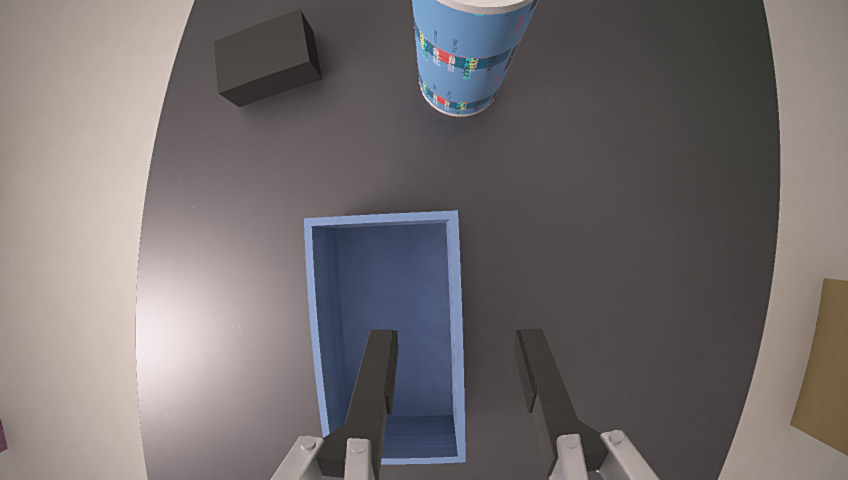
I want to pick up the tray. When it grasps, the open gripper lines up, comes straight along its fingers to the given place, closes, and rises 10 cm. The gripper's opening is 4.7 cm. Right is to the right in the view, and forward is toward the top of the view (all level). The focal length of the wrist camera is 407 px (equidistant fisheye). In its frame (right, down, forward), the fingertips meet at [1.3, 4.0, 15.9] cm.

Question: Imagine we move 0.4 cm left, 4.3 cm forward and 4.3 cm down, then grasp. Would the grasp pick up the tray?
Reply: Yes

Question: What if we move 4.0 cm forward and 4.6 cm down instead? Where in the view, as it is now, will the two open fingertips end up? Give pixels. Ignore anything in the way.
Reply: [405, 240] and [497, 240]

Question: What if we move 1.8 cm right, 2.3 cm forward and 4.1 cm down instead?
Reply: [440, 274] and [534, 273]

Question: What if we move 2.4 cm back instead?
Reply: [398, 394] and [511, 393]

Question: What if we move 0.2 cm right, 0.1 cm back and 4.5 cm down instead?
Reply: [409, 320] and [501, 320]
